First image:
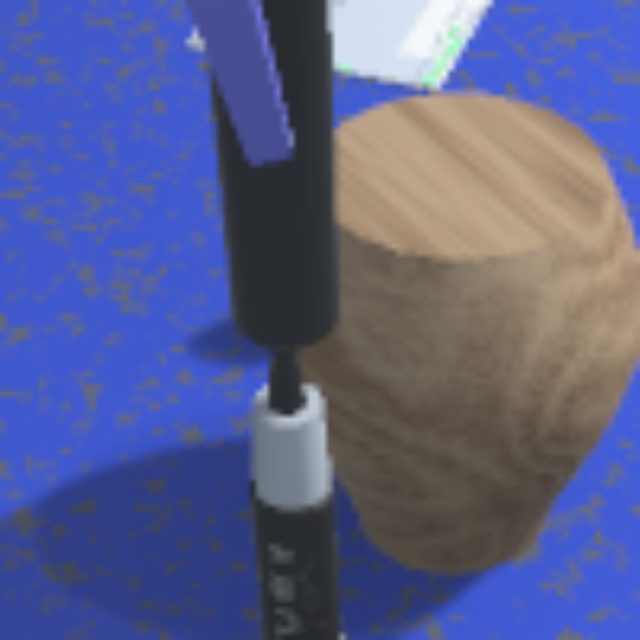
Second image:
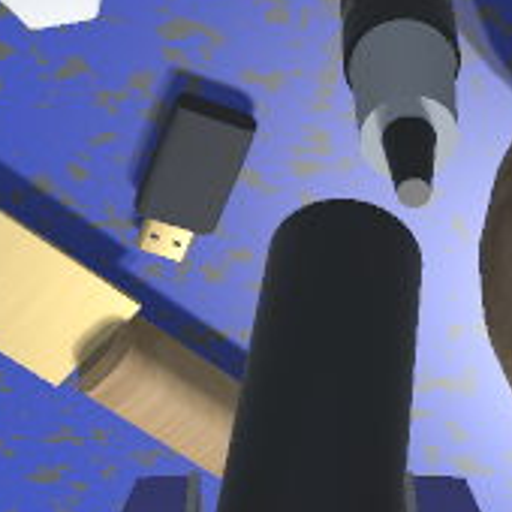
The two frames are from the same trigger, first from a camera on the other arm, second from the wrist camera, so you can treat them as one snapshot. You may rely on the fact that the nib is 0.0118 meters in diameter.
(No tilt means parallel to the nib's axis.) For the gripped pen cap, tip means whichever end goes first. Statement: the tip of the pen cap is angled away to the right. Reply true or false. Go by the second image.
true
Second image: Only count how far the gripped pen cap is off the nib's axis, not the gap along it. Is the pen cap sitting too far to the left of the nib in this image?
Yes
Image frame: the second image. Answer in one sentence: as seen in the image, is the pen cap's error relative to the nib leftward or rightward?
Its error is leftward.
